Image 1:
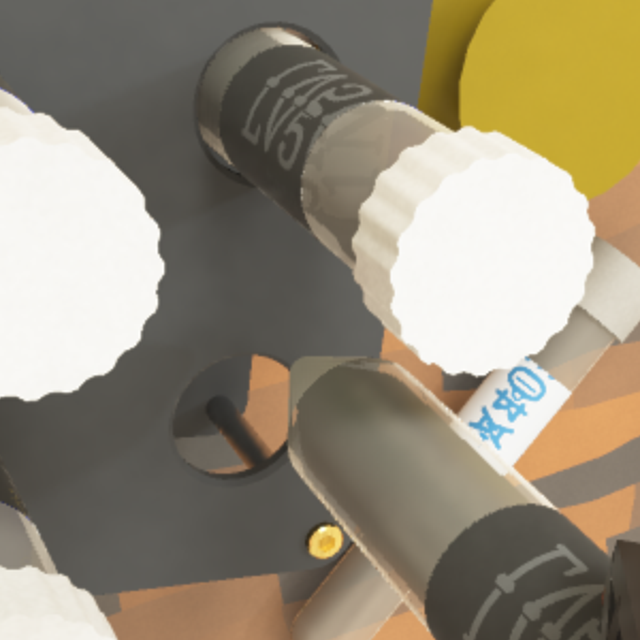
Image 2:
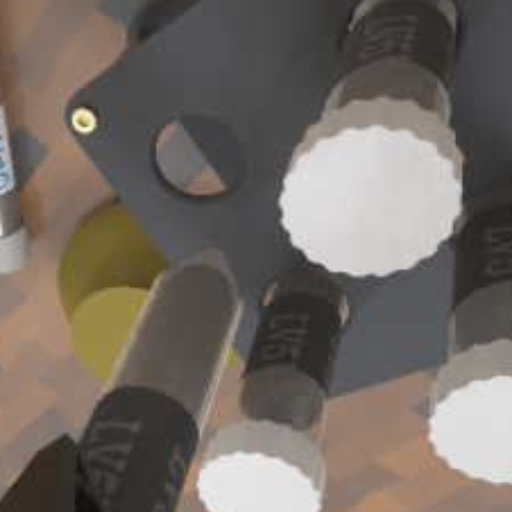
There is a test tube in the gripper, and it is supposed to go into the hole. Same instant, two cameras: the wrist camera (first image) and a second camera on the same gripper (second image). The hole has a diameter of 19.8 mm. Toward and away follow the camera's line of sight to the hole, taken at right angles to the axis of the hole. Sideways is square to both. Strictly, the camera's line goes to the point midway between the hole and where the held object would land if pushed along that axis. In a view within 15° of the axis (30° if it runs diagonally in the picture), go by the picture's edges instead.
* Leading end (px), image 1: (305, 372)
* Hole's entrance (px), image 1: (241, 421)
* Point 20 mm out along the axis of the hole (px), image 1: (294, 485)
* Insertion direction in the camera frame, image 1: [-0.46, -0.47, 0.75]
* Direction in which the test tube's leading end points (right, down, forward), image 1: [-0.46, -0.47, 0.75]
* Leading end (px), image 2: (214, 257)
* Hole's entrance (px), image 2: (196, 160)
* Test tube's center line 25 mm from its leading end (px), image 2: (185, 328)
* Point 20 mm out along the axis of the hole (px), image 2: (173, 206)
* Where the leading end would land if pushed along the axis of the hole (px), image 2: (230, 216)
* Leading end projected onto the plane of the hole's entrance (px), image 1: (258, 322)

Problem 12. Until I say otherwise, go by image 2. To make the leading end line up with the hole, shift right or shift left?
Left

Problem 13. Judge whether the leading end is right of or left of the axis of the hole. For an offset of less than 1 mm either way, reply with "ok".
Right

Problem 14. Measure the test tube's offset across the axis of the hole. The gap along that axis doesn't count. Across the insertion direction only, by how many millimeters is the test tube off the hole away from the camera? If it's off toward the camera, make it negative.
+9 mm

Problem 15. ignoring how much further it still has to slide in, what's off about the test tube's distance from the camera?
it's too far

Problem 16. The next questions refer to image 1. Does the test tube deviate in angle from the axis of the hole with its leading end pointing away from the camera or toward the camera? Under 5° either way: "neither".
neither

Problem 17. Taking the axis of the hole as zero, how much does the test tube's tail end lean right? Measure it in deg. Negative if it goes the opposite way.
0
